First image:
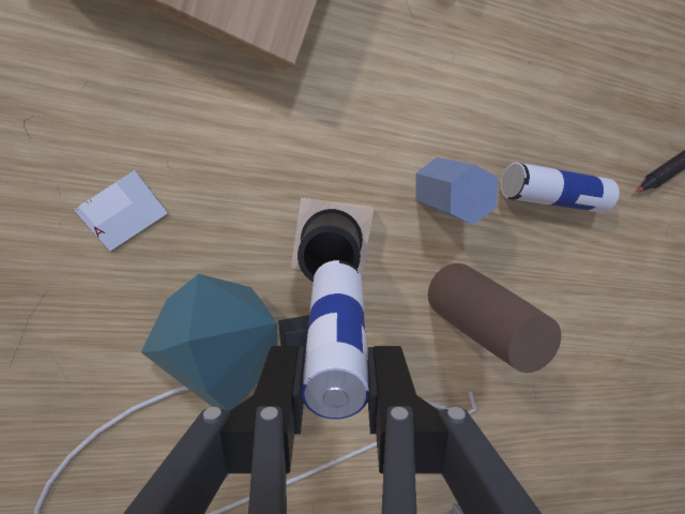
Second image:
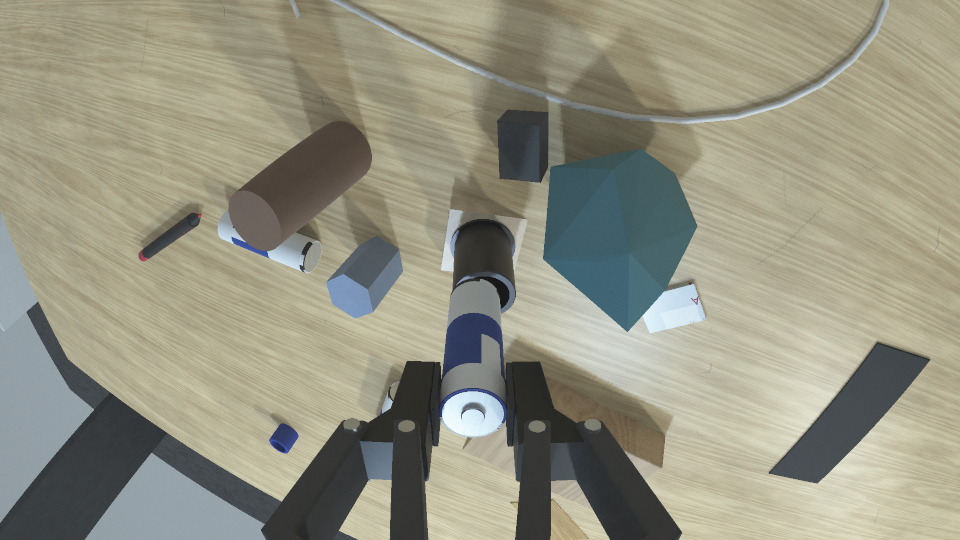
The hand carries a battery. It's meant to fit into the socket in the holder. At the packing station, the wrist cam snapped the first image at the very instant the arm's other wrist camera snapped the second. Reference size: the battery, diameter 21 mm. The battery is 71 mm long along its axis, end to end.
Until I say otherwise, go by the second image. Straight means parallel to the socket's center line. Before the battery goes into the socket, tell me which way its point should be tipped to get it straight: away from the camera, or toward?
Toward
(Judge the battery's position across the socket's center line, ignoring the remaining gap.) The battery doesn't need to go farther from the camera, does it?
Yes, it does.
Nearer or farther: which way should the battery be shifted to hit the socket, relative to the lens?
Farther
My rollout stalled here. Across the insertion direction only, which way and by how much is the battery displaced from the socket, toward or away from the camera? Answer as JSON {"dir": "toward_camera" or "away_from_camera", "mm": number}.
{"dir": "toward_camera", "mm": 8}
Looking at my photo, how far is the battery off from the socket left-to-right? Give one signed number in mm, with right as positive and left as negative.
-4 mm
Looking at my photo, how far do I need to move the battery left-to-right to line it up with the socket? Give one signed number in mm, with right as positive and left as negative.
+4 mm
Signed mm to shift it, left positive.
-4 mm
